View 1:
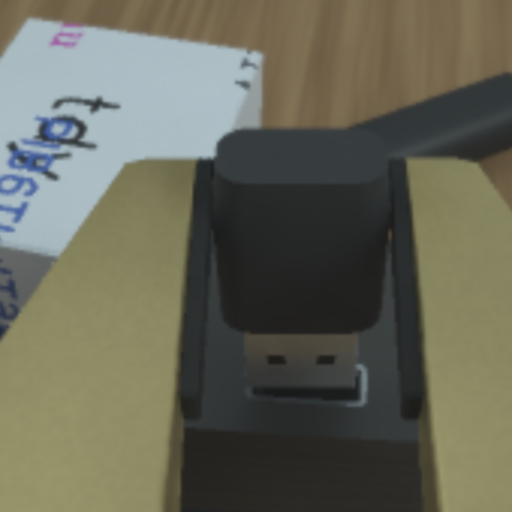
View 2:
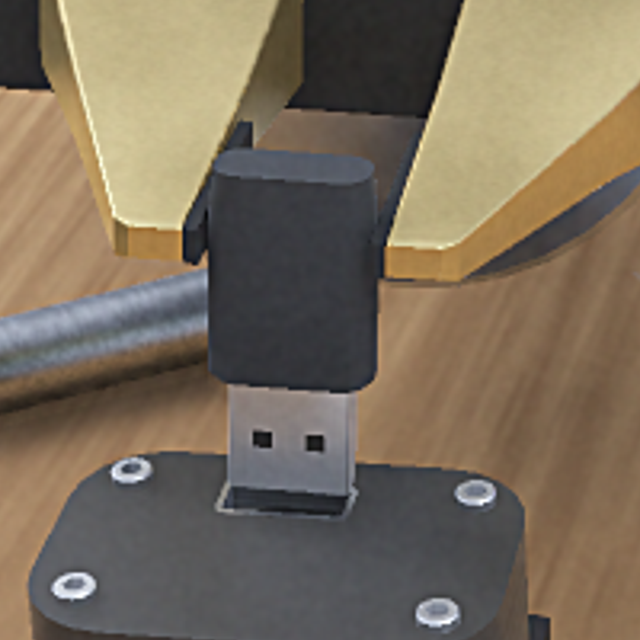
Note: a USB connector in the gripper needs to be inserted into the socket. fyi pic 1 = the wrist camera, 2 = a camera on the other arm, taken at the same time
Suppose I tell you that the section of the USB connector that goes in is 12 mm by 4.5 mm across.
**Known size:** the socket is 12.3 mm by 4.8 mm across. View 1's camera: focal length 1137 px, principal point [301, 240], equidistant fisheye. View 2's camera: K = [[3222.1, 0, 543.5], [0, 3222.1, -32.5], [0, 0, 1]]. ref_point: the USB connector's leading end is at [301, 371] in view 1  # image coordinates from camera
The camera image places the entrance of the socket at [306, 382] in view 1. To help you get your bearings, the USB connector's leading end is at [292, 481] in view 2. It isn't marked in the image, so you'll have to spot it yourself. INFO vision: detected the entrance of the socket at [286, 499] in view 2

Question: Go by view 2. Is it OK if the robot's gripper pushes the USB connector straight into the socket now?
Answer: Not yet. Swing the USB connector's back end 4° to the left and 4° nearer to the camera, pivoting on its tip. Turn it 3° clockwise, as seen from its back end. Shift the USB connector 0.8 mm to the left. Then slide it straight in.
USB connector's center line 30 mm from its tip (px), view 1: [301, 186]
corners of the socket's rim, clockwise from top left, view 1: [254, 362], [361, 369], [360, 402], [251, 395]
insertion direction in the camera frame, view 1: [-0.05, 0.71, 0.71]
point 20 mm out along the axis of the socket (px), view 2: [274, 325]
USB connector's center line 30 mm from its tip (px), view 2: [293, 205]
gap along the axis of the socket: 2.1 mm
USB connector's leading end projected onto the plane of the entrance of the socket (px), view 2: [294, 499]
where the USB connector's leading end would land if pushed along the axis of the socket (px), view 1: [300, 383]
